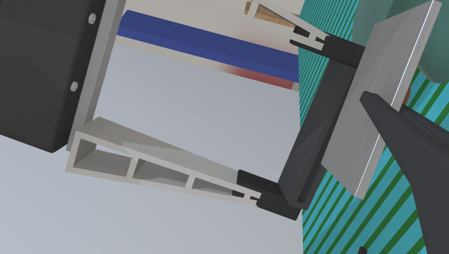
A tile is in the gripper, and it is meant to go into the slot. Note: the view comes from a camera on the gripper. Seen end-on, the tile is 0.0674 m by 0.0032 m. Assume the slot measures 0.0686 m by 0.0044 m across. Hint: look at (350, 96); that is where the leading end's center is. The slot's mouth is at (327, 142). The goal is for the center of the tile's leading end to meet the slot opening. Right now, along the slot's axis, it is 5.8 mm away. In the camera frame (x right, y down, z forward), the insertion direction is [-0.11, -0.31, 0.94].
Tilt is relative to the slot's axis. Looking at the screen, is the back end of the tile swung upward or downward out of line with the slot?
upward

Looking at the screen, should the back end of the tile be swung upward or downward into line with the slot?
downward

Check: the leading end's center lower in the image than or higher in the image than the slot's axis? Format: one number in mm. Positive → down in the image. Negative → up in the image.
-24.3

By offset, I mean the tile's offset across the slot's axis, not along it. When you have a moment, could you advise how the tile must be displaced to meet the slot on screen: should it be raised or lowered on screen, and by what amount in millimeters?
Lowered, 24.3 mm

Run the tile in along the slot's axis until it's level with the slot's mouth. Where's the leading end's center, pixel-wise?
(345, 93)

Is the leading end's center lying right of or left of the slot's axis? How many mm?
Right, 6.7 mm

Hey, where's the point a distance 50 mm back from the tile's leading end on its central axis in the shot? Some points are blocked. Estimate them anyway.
(389, 101)

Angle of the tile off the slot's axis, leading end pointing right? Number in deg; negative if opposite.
8

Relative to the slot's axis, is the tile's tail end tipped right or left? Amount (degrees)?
Left, 8 degrees

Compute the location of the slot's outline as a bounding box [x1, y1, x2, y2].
[296, 75, 361, 203]

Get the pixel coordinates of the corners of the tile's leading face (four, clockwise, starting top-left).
(374, 24), (381, 26), (327, 165), (320, 163)

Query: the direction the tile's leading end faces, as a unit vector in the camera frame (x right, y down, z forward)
[0.03, -0.11, 0.99]
